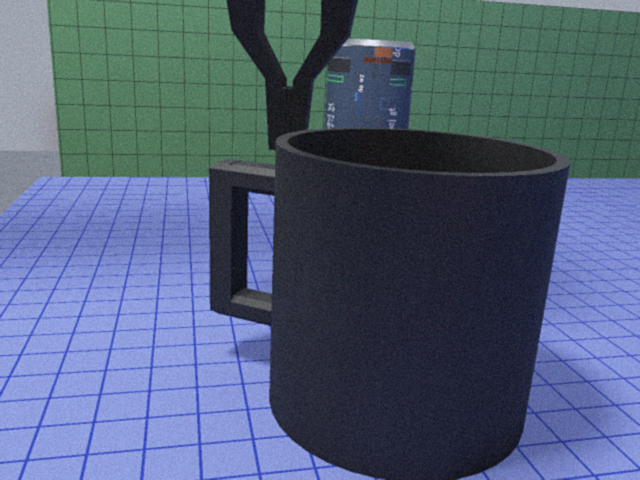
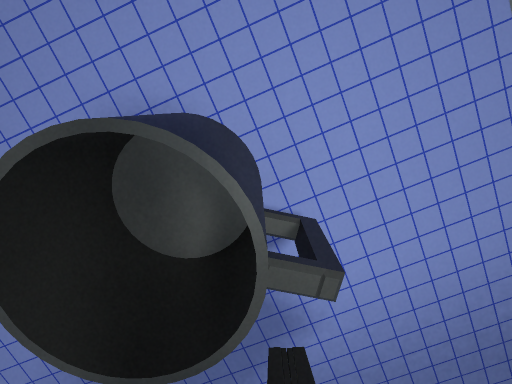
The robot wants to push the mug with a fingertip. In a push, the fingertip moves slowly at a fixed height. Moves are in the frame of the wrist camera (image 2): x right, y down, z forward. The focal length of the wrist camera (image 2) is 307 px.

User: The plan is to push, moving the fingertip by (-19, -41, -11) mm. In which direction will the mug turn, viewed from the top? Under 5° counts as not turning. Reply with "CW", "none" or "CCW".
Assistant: CCW

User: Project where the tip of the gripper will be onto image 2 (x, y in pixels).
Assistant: (232, 251)

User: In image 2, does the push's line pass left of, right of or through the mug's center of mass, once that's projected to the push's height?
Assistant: Right of it

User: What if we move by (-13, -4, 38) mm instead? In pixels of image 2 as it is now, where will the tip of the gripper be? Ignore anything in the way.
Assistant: (252, 307)

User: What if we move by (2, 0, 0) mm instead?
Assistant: (292, 358)

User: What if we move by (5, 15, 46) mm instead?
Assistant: (286, 339)
